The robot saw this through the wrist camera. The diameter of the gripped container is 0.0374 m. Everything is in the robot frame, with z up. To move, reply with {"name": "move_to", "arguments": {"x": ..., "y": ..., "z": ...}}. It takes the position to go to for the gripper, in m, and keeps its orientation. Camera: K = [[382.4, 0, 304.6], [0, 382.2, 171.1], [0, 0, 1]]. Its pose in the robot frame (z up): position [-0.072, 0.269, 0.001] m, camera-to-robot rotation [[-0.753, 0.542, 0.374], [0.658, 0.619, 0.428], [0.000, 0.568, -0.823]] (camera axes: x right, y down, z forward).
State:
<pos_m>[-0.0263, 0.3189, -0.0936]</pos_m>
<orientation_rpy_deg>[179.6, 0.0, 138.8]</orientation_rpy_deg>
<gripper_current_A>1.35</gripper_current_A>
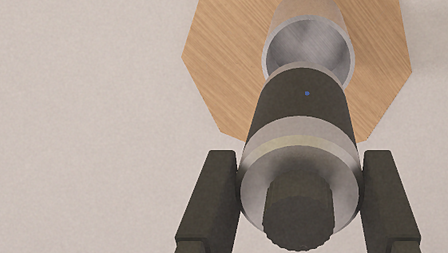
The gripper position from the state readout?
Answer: [-0.0263, 0.3189, -0.0936]
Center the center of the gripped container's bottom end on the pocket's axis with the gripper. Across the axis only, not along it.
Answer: {"name": "move_to", "arguments": {"x": -0.0337, "y": 0.3143, "z": -0.0936}}
